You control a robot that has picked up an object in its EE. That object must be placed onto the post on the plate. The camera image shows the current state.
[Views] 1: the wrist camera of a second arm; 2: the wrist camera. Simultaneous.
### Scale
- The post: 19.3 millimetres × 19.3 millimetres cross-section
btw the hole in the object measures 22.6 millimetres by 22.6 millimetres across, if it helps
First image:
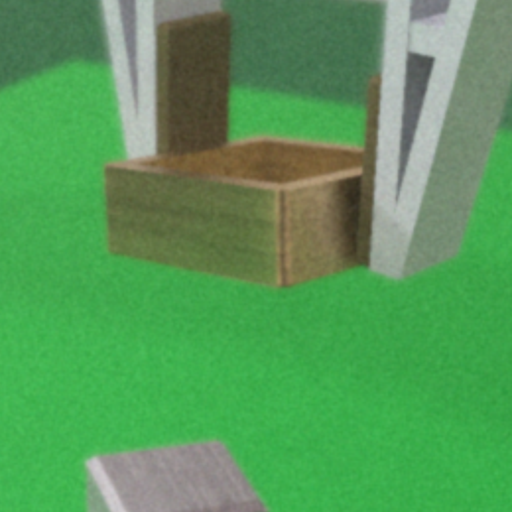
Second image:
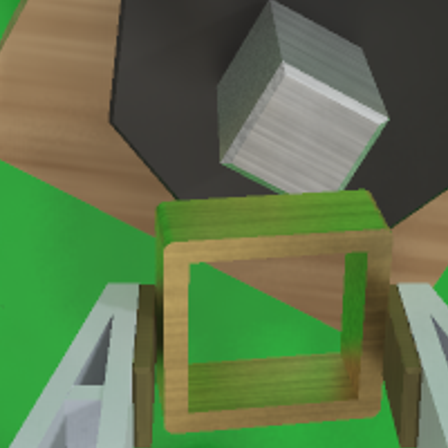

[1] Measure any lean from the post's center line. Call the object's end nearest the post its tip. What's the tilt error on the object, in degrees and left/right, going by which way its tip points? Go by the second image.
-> 7° left
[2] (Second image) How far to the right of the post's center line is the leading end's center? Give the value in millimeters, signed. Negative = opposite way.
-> -9.3
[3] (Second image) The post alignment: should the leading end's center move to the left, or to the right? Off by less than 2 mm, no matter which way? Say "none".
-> Right
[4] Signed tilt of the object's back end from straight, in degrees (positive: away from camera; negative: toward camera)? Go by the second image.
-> +6°
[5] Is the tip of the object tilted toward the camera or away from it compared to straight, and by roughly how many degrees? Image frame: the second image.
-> Toward the camera, 6°
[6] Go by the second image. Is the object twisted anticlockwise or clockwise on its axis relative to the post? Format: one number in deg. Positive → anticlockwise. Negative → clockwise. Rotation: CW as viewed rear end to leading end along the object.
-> 29
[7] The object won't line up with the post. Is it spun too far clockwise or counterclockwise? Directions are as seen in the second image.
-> It's spun 29° too far counterclockwise.
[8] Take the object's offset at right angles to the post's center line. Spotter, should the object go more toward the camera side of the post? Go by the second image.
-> Yes
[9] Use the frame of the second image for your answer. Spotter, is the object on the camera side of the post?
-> No
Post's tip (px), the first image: (175, 477)
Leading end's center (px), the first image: (272, 249)
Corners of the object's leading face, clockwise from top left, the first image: (102, 253), (263, 216), (442, 244), (284, 289)
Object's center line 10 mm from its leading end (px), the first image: (272, 164)
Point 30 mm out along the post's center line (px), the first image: (176, 258)
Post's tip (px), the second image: (304, 144)
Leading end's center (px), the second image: (261, 288)
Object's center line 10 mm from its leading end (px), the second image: (275, 331)
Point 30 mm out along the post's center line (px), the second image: (322, 228)
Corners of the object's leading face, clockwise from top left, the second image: (154, 200), (372, 187), (360, 369), (156, 385)
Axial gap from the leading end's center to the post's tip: 31.2 mm
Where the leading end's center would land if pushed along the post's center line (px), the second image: (252, 193)
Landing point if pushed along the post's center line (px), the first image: (264, 476)
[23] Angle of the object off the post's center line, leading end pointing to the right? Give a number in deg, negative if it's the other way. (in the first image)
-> 2
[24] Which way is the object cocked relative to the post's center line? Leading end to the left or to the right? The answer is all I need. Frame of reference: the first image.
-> Right
